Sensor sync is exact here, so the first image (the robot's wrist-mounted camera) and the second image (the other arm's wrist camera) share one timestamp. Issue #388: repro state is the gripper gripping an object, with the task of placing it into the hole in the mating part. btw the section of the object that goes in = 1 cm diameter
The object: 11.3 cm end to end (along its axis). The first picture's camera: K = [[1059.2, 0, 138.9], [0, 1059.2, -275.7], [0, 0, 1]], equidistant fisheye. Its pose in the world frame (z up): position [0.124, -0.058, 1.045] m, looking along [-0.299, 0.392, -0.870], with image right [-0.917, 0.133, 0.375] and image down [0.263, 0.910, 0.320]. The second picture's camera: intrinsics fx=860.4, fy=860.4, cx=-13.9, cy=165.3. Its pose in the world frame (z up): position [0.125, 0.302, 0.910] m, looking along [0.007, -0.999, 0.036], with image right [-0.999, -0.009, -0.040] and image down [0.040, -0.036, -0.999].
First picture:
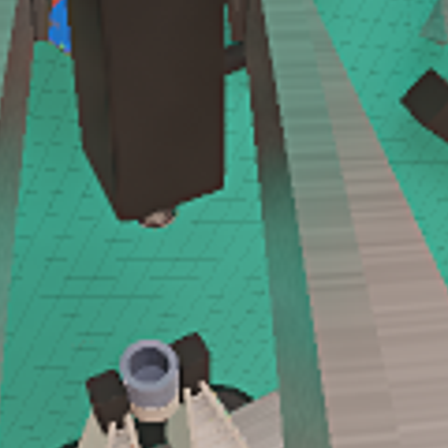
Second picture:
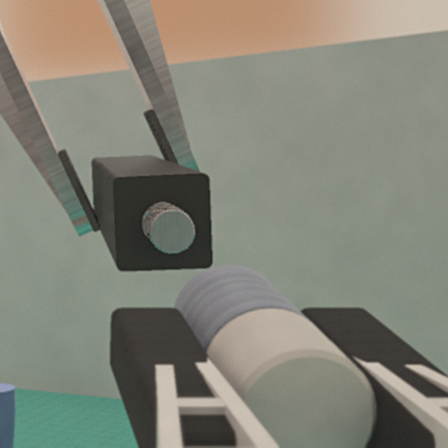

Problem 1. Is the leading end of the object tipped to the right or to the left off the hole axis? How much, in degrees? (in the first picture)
1° left
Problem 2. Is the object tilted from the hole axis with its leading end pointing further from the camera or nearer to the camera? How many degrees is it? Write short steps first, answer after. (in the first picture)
If it were straight, the object would be seen about 29° from end-on
It's seen about 37° from end-on
Its rear end leans 37 - 29 = 8° further from the camera, so its leading end points nearer to the camera
So: 8° nearer
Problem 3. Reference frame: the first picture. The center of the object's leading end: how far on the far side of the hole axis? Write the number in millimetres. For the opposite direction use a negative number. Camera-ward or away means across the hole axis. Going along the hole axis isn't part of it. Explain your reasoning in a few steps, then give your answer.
The first picture: leading end at [154, 211], hole at [148, 364]
The second picture: leading end at [172, 231], hole at [227, 317]
Let g be the gap along the axis, d the offset away from the first picture's camera, and s the offset to the right in the first picture
s ≈ 4.8 mm
In the first picture it looks 32.6 mm out along the axis: 0.35 g + 0.94 d - 0.02 s = 32.6
In the second picture it looks 21.0 mm out along the axis: 0.43 g - 0.86 d - 0.27 s = 21.0
Solving: g = 69.6 mm, d = 8.9 mm
So: +8.9
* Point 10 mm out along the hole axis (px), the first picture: [147, 351]
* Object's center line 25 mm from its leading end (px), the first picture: [150, 135]
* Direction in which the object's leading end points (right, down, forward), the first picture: [0.04, 0.89, 0.45]
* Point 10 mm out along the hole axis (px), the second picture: [208, 293]
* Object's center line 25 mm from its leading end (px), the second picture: [157, 217]
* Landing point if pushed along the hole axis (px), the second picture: [280, 363]
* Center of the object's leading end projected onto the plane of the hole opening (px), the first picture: [164, 333]
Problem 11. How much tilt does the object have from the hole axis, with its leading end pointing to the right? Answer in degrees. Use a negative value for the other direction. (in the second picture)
-4
